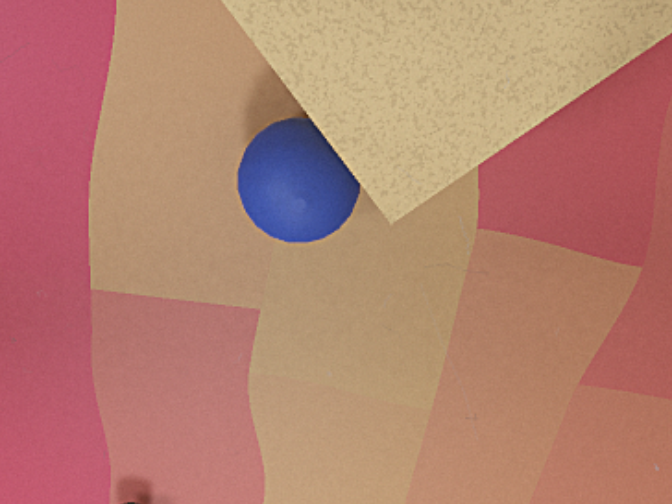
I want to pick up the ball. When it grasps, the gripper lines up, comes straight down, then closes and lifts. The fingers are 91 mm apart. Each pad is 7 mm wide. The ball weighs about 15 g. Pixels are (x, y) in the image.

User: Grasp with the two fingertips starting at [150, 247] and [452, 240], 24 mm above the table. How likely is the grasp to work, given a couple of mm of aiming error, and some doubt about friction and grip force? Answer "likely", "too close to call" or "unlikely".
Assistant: unlikely
